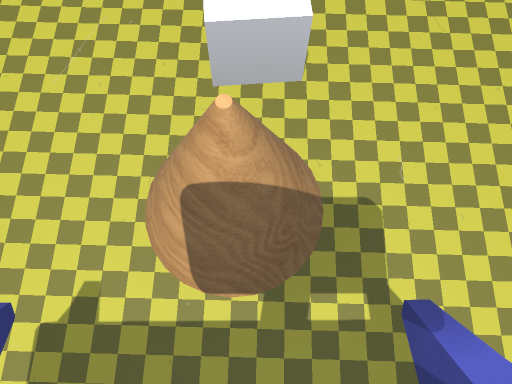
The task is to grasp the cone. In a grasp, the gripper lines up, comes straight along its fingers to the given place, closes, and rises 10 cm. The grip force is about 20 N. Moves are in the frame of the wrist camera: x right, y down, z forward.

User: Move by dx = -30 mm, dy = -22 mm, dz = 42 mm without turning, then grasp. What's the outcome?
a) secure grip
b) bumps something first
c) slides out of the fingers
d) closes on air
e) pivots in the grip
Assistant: b
